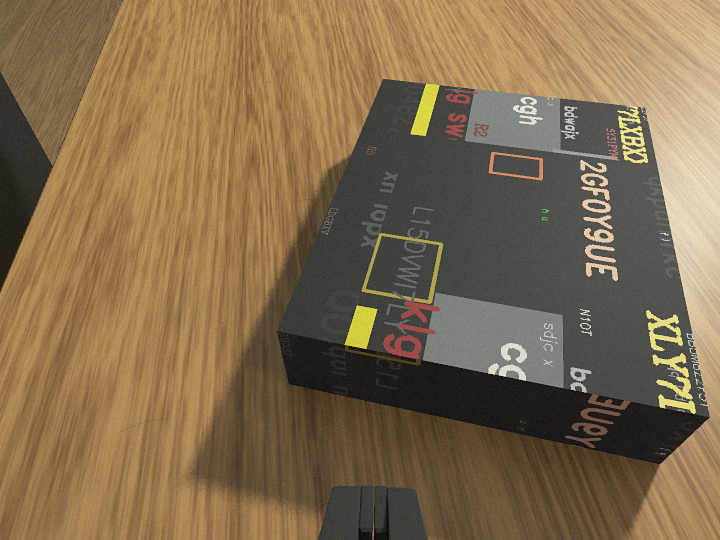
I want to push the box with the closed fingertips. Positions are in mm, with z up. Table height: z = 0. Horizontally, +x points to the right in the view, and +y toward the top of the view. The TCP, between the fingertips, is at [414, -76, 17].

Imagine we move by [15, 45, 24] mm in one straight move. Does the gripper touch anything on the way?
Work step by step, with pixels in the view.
Path of the gripper's tip: [373, 495] to [439, 245]
Height above the table: 17 mm to 41 mm
Nothing is in the way.
Answer: No.

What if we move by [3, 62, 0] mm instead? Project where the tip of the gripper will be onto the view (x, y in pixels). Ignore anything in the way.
[381, 264]

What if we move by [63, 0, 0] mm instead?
[695, 493]

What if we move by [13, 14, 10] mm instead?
[438, 404]
